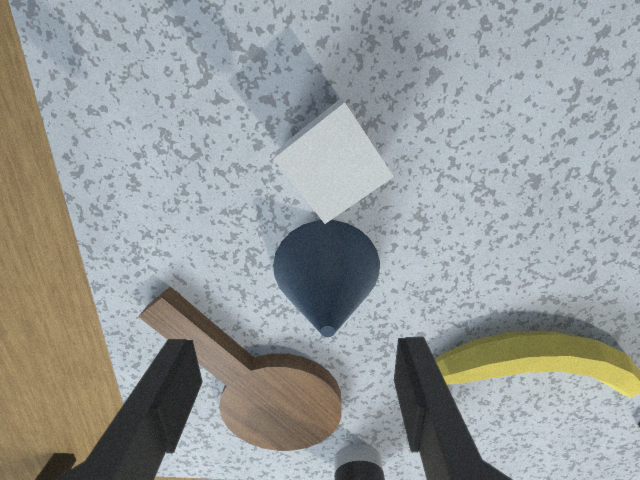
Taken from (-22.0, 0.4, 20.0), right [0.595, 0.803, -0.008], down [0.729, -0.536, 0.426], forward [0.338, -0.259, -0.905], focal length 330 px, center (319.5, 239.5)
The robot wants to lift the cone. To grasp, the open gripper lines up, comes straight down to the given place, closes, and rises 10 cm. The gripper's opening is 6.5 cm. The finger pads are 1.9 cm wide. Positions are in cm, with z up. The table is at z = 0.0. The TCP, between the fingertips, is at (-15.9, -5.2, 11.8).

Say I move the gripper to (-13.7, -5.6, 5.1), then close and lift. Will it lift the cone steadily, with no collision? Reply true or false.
false

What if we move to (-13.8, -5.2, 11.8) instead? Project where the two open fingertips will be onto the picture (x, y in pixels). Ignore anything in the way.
(241, 397) and (426, 395)

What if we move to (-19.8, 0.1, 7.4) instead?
(265, 145) and (441, 142)
